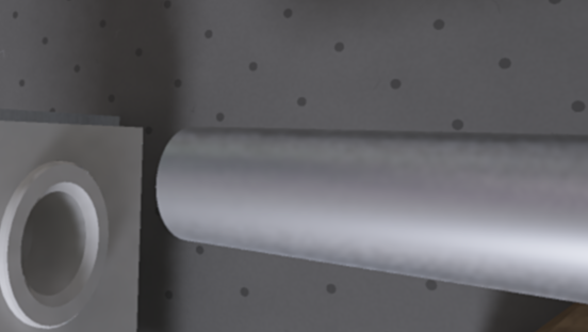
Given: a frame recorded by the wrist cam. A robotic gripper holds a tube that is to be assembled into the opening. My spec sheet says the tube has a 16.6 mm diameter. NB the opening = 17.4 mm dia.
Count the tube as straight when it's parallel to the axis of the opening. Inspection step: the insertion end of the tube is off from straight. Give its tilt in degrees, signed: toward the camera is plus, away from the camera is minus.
-8.5°

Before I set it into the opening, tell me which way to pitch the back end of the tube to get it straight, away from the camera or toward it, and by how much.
Away from the camera by 8.5°

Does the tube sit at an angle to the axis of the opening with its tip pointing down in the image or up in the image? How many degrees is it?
1.1 degrees up

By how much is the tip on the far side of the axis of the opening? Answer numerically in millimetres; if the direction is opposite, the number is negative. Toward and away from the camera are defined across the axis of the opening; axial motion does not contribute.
-2.9

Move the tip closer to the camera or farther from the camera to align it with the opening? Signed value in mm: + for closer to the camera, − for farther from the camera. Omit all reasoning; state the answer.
-2.9
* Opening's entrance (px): (62, 244)
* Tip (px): (193, 183)
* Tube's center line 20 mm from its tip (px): (318, 194)
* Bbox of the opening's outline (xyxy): [27, 192, 93, 297]
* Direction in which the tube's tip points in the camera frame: [-0.72, 0.01, 0.69]
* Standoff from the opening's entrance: 25.2 mm
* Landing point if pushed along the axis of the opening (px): (59, 173)
